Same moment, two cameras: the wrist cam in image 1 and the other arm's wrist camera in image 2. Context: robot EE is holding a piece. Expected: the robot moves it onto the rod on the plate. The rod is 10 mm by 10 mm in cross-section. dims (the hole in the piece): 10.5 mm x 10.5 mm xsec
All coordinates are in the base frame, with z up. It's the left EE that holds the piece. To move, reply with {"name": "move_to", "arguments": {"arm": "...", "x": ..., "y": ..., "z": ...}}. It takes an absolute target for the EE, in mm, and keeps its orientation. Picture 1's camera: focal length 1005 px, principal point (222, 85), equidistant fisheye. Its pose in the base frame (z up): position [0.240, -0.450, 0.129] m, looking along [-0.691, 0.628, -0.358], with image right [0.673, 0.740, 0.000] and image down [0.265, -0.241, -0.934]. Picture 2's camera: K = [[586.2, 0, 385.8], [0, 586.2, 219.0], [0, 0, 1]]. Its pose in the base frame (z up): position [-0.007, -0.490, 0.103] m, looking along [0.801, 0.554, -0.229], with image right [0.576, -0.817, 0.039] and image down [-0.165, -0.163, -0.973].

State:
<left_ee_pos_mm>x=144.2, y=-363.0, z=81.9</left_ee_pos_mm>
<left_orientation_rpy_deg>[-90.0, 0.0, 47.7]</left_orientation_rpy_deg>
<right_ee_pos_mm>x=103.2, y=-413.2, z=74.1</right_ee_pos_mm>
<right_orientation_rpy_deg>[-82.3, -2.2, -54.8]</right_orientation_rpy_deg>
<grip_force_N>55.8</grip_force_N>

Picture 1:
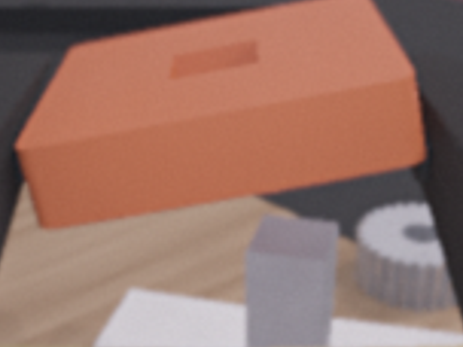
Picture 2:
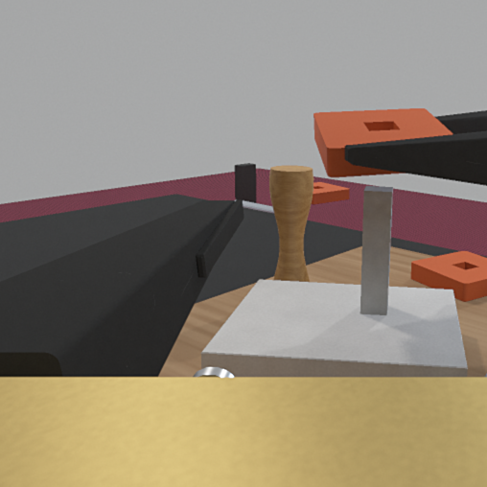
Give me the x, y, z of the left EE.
x=144.2, y=-363.0, z=81.9

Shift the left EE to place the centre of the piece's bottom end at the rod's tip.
{"name": "move_to", "arguments": {"arm": "left", "x": 150.7, "y": -357.9, "z": 68.0}}

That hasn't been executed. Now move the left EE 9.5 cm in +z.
{"name": "move_to", "arguments": {"arm": "left", "x": 144.2, "y": -363.0, "z": 176.9}}
